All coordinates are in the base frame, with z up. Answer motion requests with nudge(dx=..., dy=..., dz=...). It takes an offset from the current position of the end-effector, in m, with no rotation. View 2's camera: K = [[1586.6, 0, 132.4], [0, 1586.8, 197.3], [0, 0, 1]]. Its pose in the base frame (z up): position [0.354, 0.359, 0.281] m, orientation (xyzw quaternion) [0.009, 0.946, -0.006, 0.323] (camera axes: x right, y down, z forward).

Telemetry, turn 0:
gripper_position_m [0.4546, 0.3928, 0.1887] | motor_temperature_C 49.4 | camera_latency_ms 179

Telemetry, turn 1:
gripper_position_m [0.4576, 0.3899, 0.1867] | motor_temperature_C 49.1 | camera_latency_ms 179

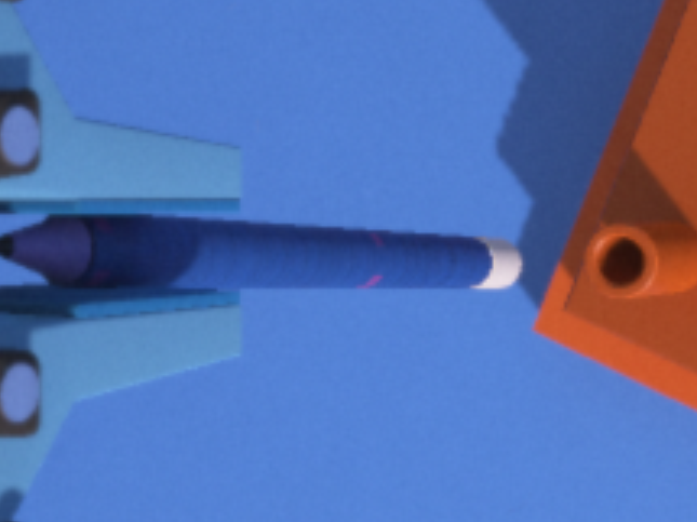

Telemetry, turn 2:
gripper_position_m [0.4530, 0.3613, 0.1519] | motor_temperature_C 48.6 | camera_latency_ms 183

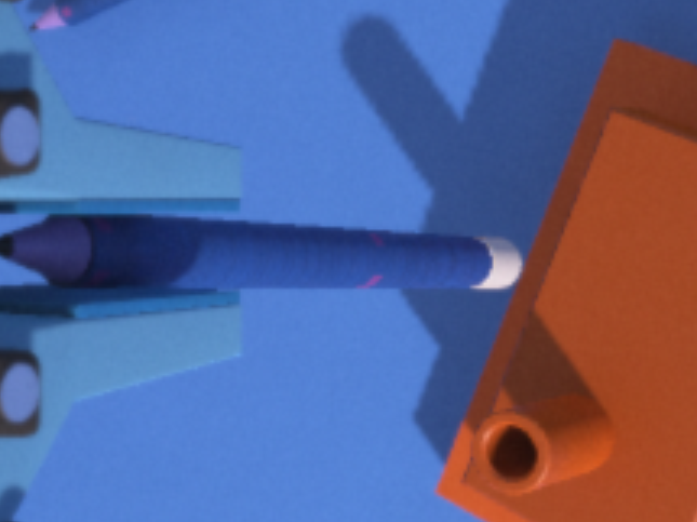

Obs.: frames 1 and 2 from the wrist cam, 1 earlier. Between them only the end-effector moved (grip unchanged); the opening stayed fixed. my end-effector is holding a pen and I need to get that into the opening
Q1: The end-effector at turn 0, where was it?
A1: [0.4546, 0.3928, 0.1887]
